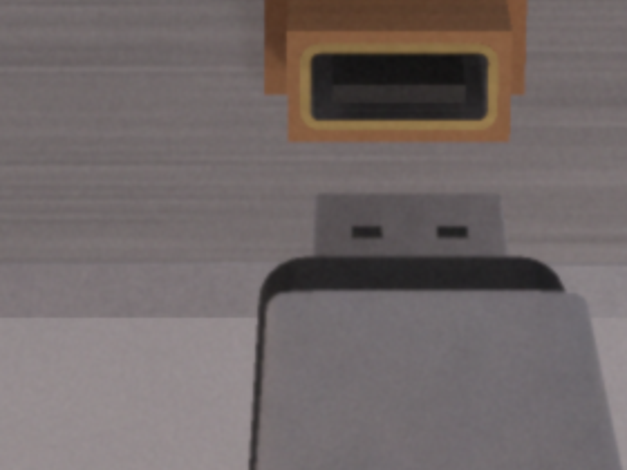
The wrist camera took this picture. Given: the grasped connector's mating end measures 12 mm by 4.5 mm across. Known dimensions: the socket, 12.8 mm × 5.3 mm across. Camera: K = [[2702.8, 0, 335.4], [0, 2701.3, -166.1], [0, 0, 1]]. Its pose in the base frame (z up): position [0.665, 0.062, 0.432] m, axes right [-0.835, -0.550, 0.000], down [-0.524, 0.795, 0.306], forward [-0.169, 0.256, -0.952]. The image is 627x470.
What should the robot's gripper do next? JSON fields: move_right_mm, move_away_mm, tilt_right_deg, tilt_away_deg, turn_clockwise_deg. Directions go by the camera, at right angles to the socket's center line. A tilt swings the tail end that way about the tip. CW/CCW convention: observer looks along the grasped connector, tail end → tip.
{"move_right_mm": 0.0, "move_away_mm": 0.0, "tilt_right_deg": 0, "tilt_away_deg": 0, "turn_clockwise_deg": 0}
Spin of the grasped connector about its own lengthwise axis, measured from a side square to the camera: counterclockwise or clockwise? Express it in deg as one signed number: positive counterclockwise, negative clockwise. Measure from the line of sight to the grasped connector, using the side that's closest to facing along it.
-3
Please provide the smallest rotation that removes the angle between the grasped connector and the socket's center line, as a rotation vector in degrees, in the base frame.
[0, 0, 0]
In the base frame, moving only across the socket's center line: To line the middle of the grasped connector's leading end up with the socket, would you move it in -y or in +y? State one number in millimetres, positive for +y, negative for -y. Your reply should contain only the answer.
0.0
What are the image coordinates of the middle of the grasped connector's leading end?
(406, 224)
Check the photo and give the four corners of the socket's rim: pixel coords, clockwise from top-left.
(309, 52), (488, 52), (487, 120), (310, 120)
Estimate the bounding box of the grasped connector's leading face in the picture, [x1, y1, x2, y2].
[312, 192, 501, 256]
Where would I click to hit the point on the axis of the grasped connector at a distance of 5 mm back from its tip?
(408, 260)
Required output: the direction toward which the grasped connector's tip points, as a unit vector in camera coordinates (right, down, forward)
[0.00, -0.30, 0.95]
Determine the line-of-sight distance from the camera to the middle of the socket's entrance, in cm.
19.5 cm
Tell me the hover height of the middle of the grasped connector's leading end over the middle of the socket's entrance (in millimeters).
22.2 mm
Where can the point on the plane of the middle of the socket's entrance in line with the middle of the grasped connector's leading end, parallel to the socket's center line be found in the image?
(399, 86)
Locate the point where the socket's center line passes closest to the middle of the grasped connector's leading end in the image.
(406, 224)
